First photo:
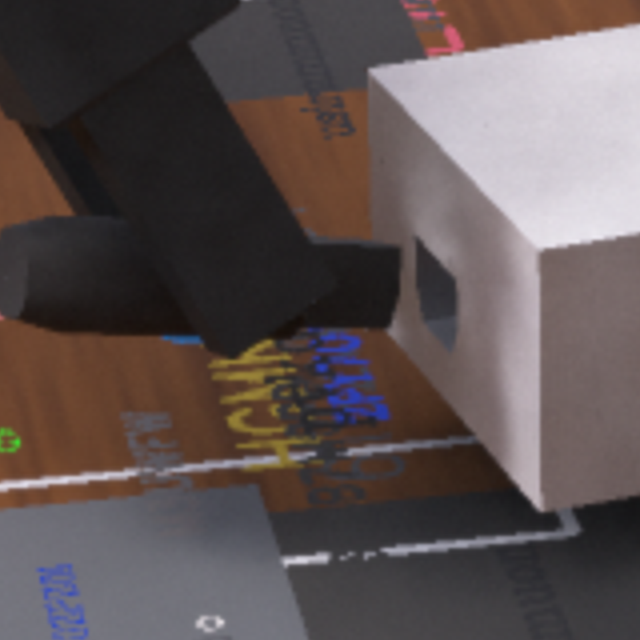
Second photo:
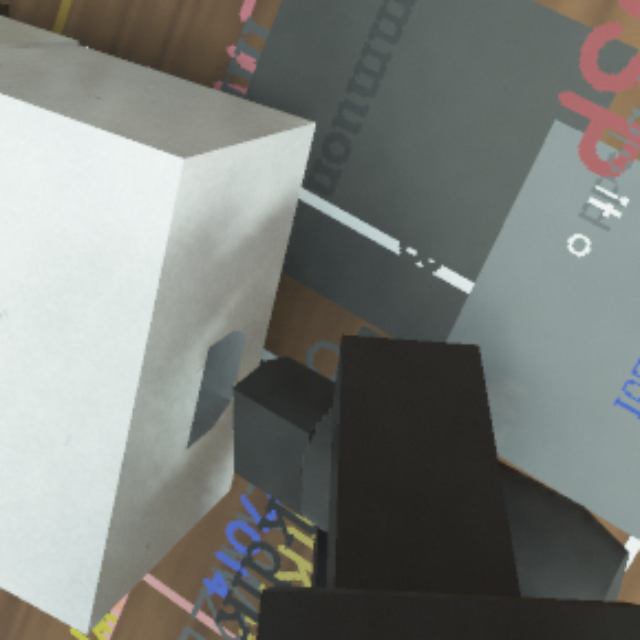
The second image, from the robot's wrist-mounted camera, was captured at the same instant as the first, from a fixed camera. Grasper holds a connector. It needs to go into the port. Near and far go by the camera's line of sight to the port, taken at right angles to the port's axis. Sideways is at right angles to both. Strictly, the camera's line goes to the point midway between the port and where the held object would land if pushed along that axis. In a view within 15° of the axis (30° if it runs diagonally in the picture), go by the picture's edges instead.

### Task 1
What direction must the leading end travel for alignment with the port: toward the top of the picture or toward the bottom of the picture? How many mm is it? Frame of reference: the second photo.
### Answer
Up, 0.7 mm
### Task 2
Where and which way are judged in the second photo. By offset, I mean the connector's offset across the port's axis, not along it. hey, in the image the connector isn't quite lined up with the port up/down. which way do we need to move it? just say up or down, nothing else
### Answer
up
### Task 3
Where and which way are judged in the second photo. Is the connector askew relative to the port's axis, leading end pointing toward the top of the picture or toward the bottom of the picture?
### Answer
Up
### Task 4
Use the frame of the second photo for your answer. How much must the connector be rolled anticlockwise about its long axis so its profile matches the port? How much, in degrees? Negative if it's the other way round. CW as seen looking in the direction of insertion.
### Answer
-18
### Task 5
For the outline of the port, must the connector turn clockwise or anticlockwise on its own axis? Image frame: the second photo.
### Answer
Clockwise
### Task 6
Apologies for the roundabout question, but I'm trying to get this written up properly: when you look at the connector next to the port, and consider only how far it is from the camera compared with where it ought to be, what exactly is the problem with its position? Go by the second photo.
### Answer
It's too close to the camera
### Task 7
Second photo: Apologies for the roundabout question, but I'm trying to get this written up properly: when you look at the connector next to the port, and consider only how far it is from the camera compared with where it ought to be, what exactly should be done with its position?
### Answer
Move it farther from the camera
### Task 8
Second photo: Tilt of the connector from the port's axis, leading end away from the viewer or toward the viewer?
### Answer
Away
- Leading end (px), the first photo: [378, 284]
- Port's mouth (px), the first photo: [436, 297]
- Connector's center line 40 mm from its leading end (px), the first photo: [72, 274]
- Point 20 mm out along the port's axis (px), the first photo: [284, 324]
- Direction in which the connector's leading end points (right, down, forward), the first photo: [0.95, 0.00, 0.32]
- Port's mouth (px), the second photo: [219, 382]
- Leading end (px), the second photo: [259, 406]
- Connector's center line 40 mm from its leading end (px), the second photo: [536, 571]
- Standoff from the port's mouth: 8.2 mm
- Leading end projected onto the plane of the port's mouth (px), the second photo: [206, 383]
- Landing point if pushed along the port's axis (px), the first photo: [440, 273]
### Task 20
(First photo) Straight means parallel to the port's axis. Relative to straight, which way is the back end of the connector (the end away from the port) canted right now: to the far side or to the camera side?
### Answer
Camera side
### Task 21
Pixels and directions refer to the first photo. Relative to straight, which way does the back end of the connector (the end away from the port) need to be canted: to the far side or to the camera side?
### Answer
Far side
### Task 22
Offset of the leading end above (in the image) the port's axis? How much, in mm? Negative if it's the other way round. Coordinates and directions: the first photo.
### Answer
2.9
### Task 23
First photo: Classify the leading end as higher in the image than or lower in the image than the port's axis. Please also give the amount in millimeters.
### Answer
Higher, 2.9 mm
